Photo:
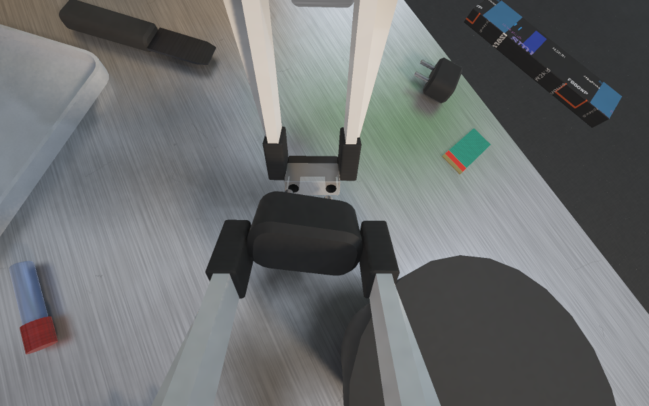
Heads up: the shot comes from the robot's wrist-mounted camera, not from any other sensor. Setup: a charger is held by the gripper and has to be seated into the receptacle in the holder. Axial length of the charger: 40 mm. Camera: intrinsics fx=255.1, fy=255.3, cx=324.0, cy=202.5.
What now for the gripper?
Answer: Tilt the charger's rear end 9° farther from the camera, pivoting on its tip. Roll it 10° counterclockwise, as seen from its rear end. Shift the charger 1.8 mm right and 1.4 mm farther from the camera. Then push it straight in.
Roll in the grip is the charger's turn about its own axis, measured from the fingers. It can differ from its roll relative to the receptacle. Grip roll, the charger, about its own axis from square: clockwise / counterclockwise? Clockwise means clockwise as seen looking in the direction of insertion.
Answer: clockwise
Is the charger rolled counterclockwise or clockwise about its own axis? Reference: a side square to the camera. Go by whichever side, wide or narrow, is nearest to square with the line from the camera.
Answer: clockwise
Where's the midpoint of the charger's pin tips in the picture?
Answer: (308, 195)
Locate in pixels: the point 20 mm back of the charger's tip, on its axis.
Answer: (307, 220)
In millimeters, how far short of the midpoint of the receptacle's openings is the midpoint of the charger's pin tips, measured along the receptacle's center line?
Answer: 7.4 mm
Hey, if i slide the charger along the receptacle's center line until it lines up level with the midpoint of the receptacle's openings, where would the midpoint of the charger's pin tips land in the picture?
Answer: (308, 186)
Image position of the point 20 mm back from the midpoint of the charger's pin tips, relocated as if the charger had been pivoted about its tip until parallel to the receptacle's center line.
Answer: (306, 226)
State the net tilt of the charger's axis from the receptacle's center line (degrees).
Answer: 9
